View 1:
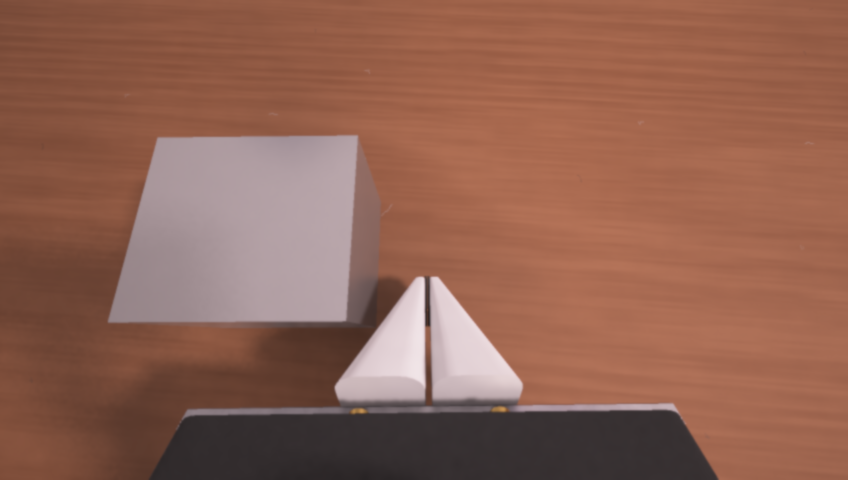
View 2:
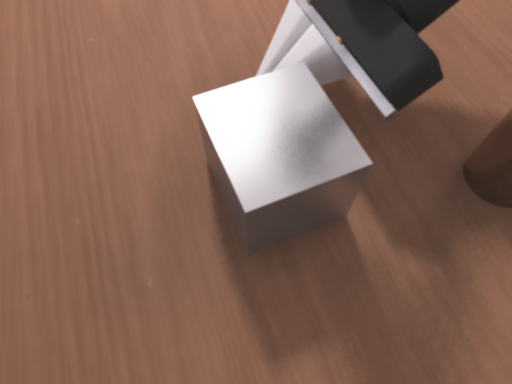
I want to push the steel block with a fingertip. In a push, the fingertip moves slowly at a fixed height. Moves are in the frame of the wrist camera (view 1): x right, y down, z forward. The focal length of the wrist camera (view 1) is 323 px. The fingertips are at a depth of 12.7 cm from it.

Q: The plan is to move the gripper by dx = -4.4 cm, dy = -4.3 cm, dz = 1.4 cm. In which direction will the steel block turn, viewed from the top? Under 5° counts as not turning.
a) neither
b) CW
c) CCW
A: c
